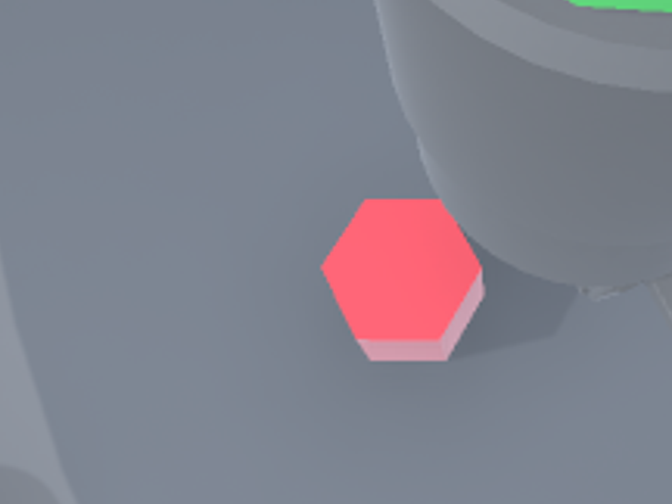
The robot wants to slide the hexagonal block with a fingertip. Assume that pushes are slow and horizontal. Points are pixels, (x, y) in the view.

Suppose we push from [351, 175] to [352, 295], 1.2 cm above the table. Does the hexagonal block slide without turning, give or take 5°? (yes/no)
no
